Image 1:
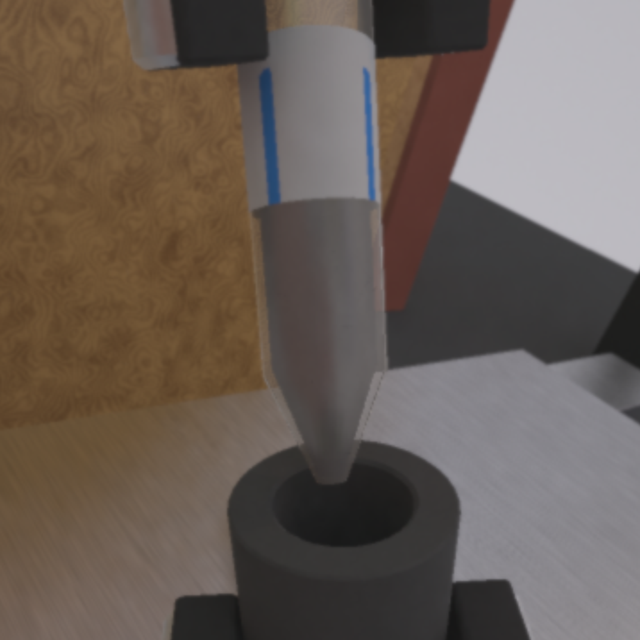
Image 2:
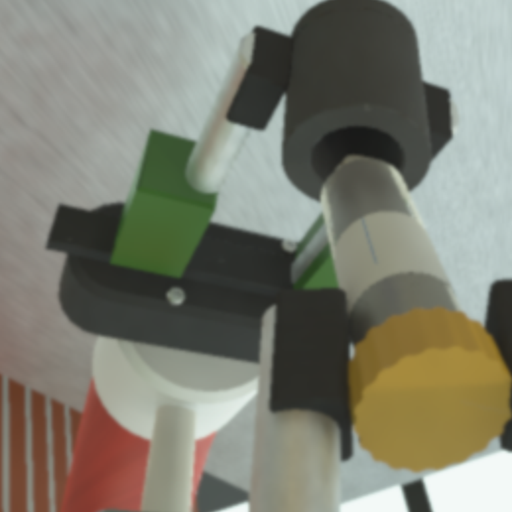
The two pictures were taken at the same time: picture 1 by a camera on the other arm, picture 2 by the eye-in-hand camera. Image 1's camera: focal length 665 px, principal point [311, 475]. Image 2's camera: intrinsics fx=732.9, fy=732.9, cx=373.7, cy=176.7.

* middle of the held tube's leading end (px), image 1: [331, 480]
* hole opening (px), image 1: [342, 497]
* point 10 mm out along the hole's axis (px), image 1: [342, 432]
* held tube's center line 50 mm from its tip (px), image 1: [305, 56]
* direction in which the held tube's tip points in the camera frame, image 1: [0.07, 0.97, 0.23]
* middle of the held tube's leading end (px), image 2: [352, 163]
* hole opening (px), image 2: [356, 161]
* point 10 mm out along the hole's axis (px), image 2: [357, 198]
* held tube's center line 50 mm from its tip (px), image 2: [404, 319]
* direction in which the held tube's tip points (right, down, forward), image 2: [-0.17, -0.45, 0.88]
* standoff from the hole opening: 0.2 cm
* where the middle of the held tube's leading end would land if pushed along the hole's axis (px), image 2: [352, 156]
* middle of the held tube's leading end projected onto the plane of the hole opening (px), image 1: [331, 493]

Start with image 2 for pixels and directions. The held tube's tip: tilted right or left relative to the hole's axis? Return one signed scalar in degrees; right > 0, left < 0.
-8

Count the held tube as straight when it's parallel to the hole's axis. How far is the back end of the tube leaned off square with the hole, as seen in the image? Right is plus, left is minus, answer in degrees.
8°

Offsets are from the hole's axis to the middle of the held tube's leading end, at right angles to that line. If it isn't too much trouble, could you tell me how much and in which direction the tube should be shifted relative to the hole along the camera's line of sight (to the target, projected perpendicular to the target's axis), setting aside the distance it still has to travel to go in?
2 mm away from the camera

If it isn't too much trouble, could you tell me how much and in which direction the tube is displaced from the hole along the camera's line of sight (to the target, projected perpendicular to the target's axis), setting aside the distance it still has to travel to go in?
2 mm toward the camera

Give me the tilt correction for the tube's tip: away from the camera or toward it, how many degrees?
Toward the camera, 20°

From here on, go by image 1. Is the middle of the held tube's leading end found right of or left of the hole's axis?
left

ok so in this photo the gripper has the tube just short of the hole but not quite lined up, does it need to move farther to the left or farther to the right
farther to the right
